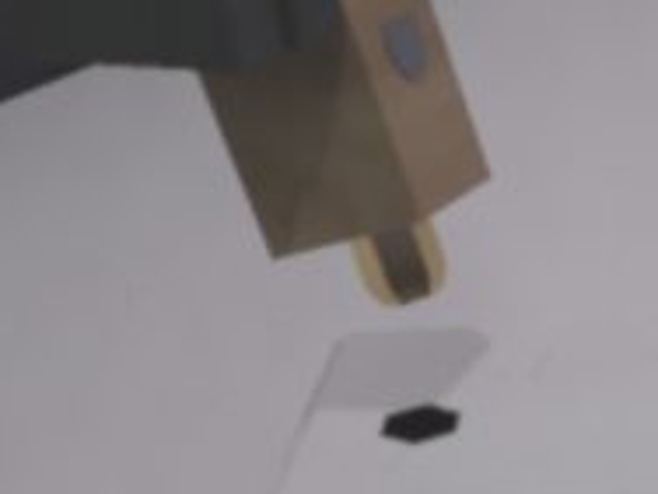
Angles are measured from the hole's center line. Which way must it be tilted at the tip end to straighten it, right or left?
left

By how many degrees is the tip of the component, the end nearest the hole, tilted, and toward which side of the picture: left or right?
12° to the right

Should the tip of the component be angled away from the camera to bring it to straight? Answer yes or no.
yes

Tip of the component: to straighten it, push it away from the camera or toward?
Away

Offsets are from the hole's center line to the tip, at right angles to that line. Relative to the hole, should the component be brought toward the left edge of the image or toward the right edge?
It should be brought toward the left edge.

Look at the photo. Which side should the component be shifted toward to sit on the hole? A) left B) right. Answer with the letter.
A

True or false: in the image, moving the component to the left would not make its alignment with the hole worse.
True
